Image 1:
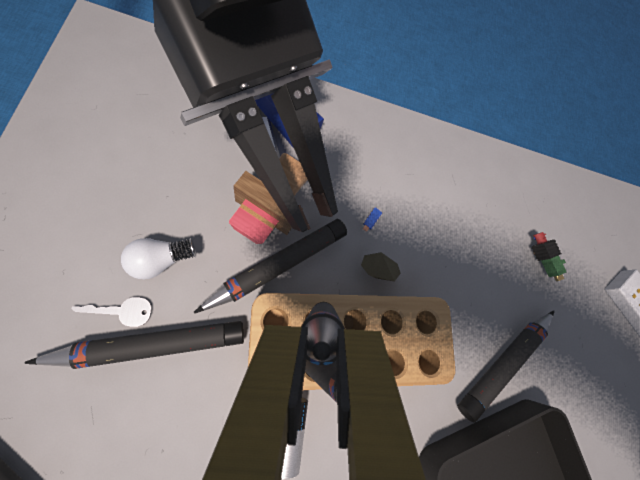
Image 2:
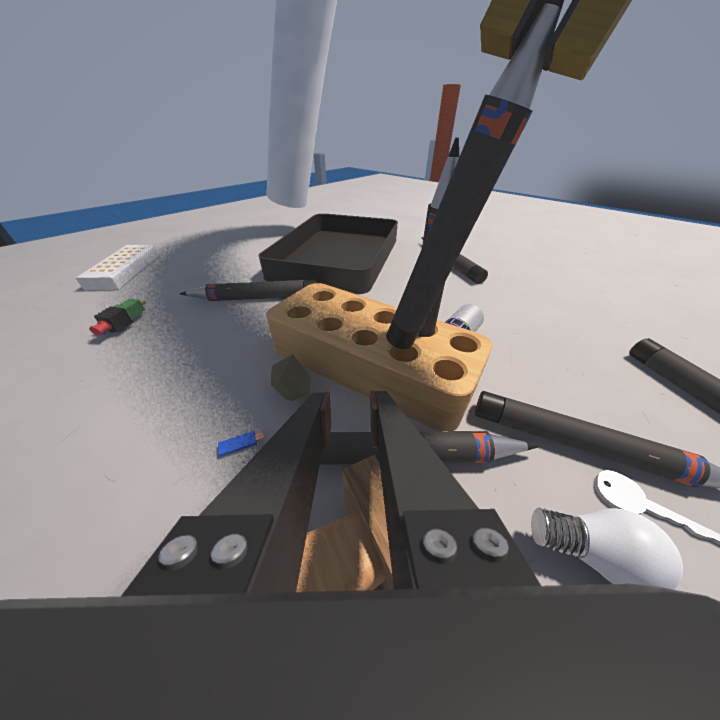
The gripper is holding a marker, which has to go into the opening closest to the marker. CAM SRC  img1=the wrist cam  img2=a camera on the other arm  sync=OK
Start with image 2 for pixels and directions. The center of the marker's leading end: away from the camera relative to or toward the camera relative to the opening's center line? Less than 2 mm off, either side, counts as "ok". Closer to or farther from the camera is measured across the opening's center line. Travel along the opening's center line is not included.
toward
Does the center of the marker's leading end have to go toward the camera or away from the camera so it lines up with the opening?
away
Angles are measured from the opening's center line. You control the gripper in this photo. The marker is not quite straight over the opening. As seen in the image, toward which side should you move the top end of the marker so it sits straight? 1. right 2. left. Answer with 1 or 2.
2
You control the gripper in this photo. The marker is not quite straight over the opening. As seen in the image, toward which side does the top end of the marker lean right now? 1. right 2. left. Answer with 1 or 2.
1
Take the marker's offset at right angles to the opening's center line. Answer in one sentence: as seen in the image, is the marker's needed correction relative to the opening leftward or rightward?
Its needed correction is rightward.
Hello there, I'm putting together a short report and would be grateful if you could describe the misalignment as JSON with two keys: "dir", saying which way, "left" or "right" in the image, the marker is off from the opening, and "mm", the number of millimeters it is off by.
{"dir": "left", "mm": 4.2}
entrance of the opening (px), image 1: (317, 321)
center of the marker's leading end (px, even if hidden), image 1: (323, 314)
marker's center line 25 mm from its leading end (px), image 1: (323, 317)
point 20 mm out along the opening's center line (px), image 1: (323, 322)
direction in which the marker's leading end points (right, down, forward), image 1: [0.01, 0.16, 0.99]
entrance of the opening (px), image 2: (404, 350)
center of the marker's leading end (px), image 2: (399, 340)
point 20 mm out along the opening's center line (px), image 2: (407, 326)
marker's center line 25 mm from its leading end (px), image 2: (413, 309)
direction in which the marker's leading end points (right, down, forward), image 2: [-0.25, 0.69, 0.68]
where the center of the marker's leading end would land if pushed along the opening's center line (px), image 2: (397, 353)
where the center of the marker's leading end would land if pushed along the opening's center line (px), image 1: (320, 314)
